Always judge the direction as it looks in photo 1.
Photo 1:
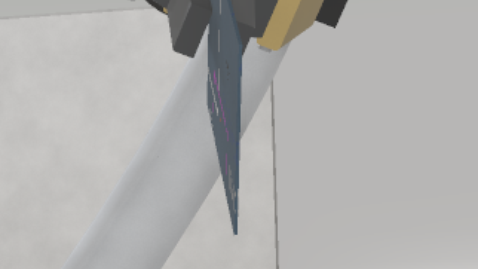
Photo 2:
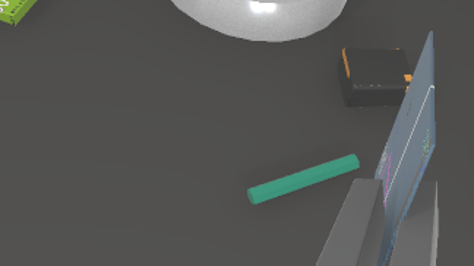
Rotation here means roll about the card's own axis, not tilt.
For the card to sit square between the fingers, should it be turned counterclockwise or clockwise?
clockwise
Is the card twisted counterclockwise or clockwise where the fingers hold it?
counterclockwise
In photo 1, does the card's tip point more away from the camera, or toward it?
toward
